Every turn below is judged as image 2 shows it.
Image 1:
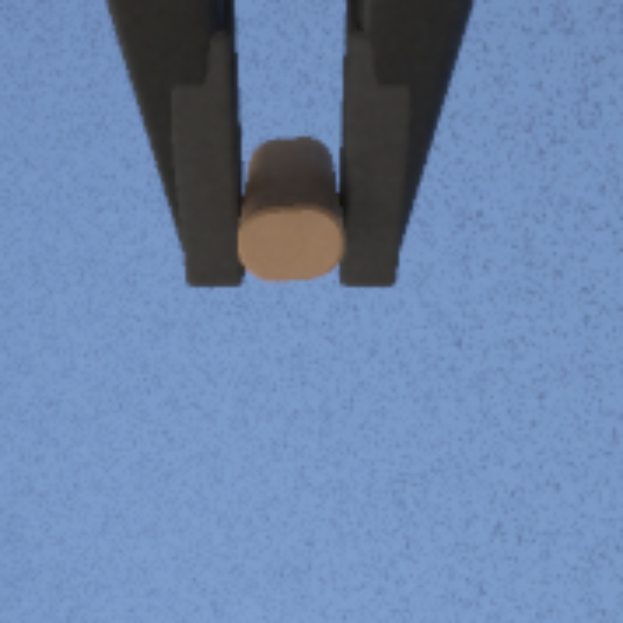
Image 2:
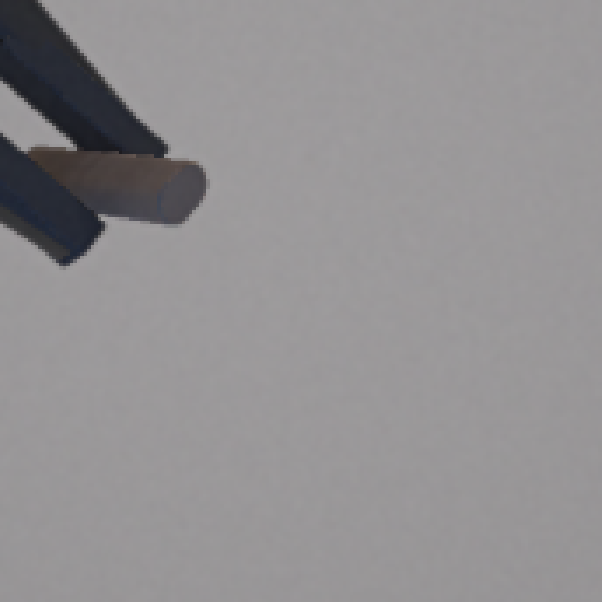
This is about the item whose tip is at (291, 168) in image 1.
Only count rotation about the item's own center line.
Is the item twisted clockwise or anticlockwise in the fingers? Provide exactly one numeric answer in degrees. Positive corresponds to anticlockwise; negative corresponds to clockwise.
-4.3

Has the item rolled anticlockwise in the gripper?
no
